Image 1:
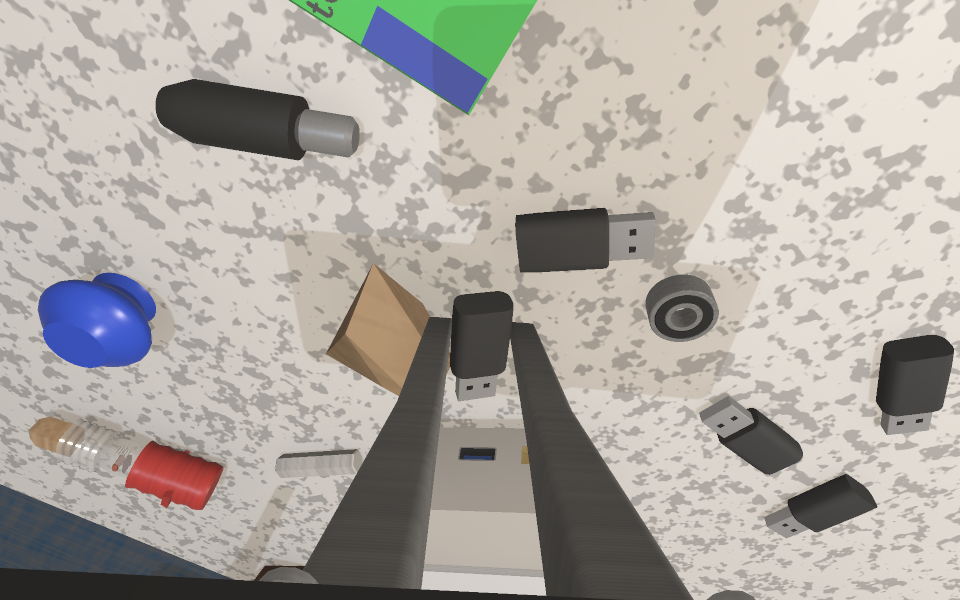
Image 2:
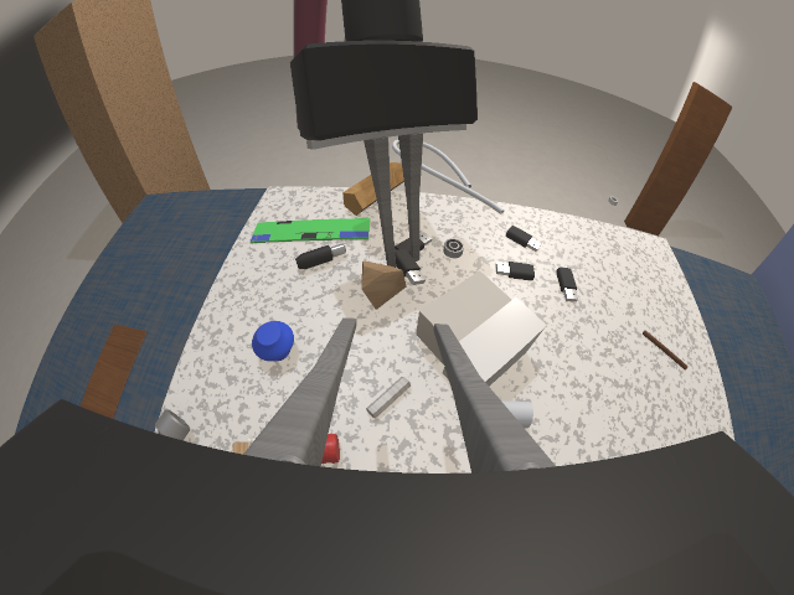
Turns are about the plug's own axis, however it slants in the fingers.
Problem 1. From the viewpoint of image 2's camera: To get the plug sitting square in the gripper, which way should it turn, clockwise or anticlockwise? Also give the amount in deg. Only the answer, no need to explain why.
15 deg anticlockwise
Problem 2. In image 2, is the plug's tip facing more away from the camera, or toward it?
toward
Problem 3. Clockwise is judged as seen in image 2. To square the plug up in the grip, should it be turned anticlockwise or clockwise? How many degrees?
15 deg anticlockwise
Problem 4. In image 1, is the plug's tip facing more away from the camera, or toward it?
away
